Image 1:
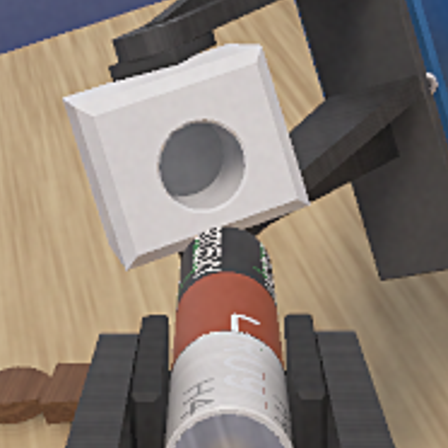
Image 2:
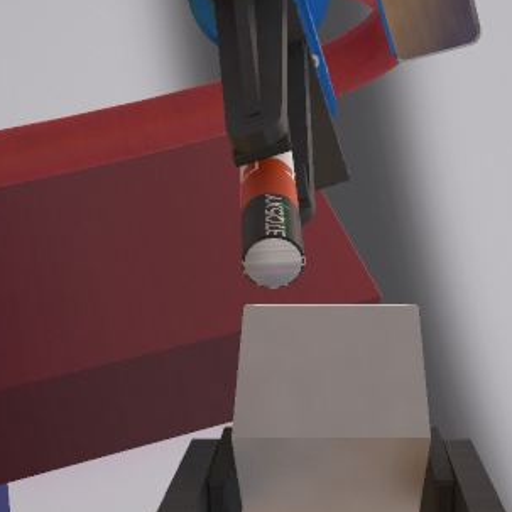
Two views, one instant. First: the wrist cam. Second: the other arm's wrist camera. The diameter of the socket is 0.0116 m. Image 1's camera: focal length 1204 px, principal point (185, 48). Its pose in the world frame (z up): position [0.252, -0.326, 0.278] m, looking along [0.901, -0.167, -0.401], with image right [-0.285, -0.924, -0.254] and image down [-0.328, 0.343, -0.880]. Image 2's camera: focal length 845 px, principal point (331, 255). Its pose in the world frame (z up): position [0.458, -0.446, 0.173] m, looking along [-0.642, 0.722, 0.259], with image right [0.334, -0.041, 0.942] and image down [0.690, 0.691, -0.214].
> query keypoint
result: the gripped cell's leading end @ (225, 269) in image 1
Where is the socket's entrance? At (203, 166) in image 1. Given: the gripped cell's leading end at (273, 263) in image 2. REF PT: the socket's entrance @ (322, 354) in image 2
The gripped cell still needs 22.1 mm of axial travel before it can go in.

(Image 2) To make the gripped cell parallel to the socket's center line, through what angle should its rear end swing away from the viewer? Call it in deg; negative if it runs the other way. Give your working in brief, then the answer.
Leading end at (273, 263)
30 mm back along its center line: (268, 180)
If it were straight, that would be at (280, 147)
The difference has a component of 30.0 px away from the viewer
At about 4.01 px/mm, that's 30.0 / 4.01 = 7.5 mm
Its rear end leans asin(7.5 / 30) = 14° that way, so its leading end points toward the viewer
=> -14
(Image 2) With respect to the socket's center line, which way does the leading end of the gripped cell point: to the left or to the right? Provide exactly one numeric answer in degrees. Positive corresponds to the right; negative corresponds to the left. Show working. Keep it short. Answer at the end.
Leading end at (273, 263)
30 mm back along its center line: (268, 180)
If it were straight, that would be at (280, 147)
The difference has a component of 12.1 px to the left
At about 5.22 px/mm, that's 12.1 / 5.22 = 2.3 mm
Its rear end leans asin(2.3 / 30) = 4° that way, so its leading end points to the right
=> 4
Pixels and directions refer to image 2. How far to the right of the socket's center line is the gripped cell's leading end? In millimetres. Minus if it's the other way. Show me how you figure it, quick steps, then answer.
Leading end at (273, 263), socket at (322, 354)
Gap along the axis ≈ 22.1 mm
Pushed straight in, it lands at (266, 372)
Its miss has a component of 55.7 px to the left
Scale that way ≈ 6.92 px/mm
Offset = 55.7 / 6.92 = 8.0 mm
=> -8.0
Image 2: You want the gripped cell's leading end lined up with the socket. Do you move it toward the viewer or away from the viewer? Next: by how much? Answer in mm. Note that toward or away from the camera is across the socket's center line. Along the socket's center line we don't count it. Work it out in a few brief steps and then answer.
Image 2: leading end at (273, 263), socket at (322, 354)
Image 1: leading end at (225, 269), socket at (203, 166)
Let g be the gap along the axis, d the offset away from image 2's camera, and s the offset to the right in image 2
s ≈ -8.0 mm
In image 2 it looks 14.8 mm out along the axis: 0.8 g - 0.6 d - 0.03 s = 14.8
In image 1 it looks 8.9 mm across the axis (down is positive): 0.77 d - 0.64 s = 8.9
Solving: g = 21.9 mm, d = 4.9 mm
=> 4.9 mm toward
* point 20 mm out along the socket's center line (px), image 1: (237, 185)
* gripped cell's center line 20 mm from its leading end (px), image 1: (227, 342)
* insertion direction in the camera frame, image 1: [-0.18, -0.02, 0.98]
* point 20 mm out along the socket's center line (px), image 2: (323, 253)
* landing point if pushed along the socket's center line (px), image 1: (189, 236)
